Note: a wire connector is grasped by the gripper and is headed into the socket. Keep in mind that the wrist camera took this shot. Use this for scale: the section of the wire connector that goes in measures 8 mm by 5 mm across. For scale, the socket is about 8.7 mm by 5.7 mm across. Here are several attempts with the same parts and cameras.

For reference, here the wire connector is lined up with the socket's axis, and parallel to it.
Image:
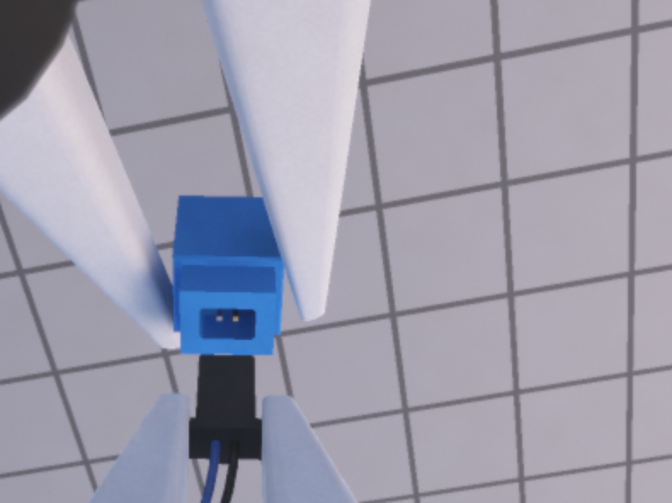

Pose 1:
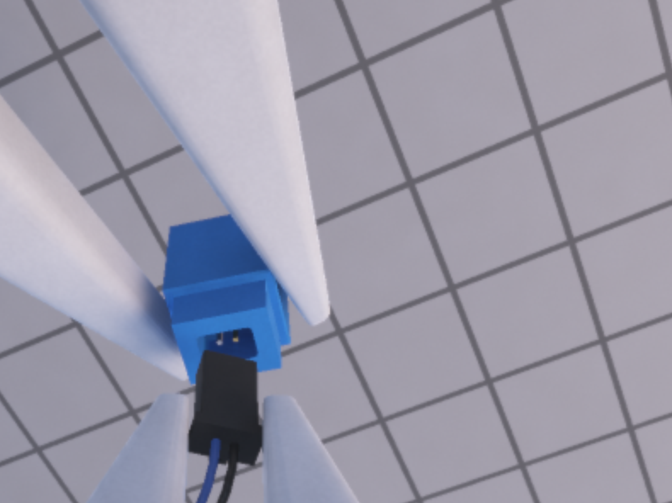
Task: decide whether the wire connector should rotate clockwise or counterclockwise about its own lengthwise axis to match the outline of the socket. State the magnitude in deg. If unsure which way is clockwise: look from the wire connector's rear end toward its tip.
29 degrees counterclockwise
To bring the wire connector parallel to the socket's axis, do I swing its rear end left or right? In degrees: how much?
0 degrees
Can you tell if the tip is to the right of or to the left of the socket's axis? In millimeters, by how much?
0 mm
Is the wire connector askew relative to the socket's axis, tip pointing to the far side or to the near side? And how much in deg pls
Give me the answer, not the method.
0 degrees
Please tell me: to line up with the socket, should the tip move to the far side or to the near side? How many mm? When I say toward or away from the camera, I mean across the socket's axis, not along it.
2 mm to the far side
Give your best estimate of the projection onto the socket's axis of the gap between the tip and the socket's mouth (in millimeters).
8

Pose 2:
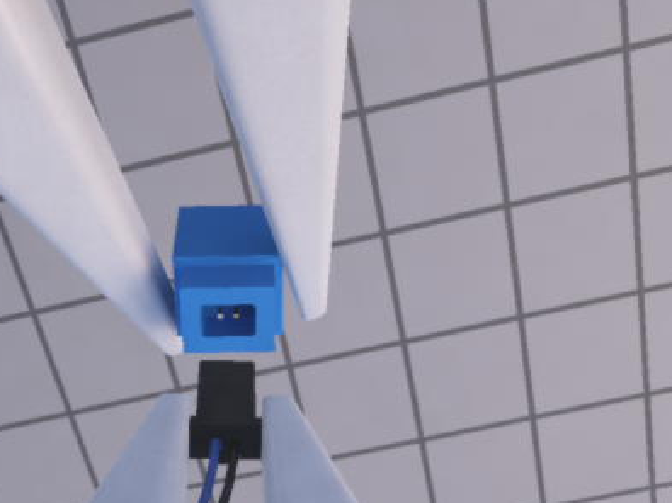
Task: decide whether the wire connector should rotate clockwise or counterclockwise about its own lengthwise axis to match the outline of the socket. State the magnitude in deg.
2 degrees counterclockwise
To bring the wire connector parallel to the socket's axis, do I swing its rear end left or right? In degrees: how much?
0 degrees
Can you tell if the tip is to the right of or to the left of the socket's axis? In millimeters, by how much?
0 mm
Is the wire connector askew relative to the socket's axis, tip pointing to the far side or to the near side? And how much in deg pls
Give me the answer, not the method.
0 degrees
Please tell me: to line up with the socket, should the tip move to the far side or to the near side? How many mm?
2 mm to the near side
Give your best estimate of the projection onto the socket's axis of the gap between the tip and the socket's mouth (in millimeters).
13

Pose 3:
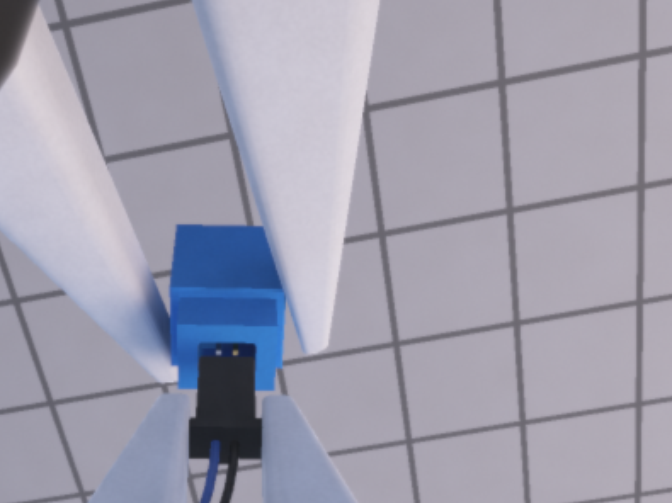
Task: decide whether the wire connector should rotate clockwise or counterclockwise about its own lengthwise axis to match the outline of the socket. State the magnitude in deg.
0 degrees
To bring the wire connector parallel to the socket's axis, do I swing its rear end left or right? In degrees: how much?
0 degrees
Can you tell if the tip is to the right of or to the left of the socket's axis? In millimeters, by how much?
0 mm
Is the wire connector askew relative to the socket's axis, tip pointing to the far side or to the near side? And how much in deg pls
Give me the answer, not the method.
0 degrees
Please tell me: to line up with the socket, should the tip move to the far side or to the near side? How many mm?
0 mm
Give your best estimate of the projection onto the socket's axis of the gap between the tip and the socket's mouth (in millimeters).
3
